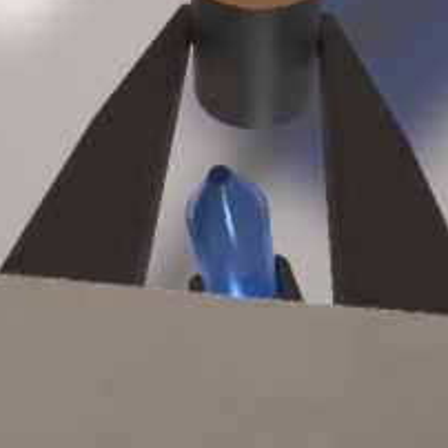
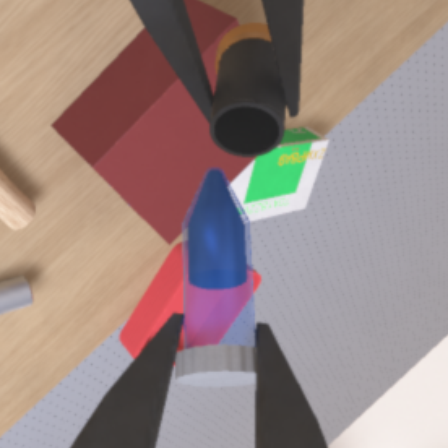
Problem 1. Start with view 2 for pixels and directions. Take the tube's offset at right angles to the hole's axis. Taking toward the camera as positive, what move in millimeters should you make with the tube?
-4 mm
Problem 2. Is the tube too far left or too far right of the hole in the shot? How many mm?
Left, 10 mm
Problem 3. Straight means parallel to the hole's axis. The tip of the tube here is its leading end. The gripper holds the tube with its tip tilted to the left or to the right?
The tip is tilted to the left.
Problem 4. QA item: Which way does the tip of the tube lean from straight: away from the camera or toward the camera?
The tip leans 8° toward the camera.
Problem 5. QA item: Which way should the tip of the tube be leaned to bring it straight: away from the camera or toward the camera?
The tip should be leaned 8° away from the camera.
